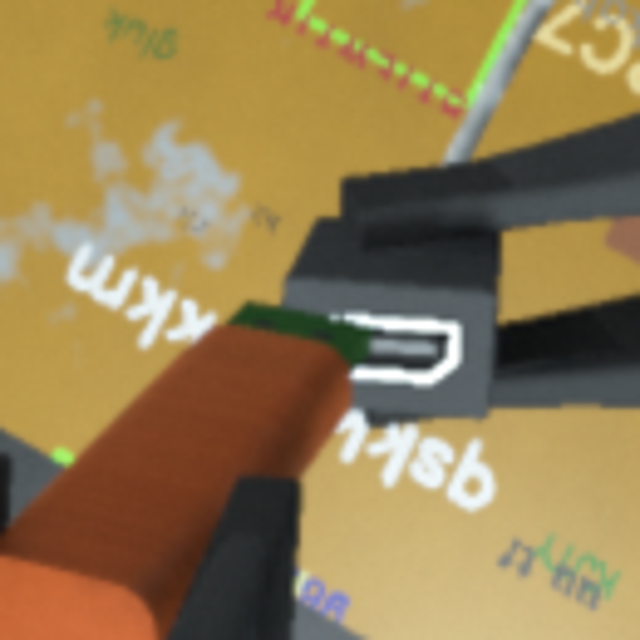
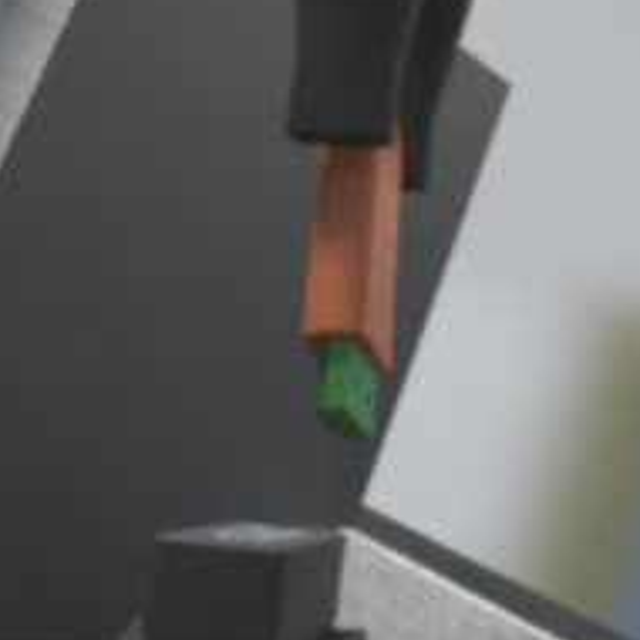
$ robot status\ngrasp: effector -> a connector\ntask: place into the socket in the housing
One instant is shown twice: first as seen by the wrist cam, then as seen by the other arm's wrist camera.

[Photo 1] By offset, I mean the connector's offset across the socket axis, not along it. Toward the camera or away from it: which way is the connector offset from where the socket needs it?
Toward

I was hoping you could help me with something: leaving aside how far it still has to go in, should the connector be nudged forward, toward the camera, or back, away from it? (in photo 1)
back

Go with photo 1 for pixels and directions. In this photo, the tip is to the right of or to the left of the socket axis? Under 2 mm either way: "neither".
Left

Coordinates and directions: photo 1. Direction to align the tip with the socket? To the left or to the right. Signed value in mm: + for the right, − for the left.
8.4

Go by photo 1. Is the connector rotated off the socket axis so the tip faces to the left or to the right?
Right

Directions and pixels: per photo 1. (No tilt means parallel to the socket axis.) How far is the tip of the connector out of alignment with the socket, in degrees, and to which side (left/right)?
11 degrees, right

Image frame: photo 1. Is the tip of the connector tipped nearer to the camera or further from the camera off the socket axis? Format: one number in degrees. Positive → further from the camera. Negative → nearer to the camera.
-10

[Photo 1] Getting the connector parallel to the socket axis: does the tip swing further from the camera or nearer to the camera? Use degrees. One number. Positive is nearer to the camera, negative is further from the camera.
-10

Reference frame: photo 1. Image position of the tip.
(309, 331)

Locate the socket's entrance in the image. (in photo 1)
(386, 348)

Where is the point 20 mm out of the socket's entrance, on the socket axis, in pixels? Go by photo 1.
(364, 426)

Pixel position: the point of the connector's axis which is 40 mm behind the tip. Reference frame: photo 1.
(110, 563)

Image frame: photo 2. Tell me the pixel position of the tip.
(342, 426)

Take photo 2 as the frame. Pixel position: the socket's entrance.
(259, 533)

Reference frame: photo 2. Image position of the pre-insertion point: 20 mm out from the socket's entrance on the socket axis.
(284, 358)

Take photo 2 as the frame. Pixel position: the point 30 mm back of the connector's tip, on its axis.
(358, 212)

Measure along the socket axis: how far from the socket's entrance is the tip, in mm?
12.7 mm

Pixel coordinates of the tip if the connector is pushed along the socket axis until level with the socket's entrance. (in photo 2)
(328, 534)

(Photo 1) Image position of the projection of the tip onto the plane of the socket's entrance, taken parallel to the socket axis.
(327, 289)
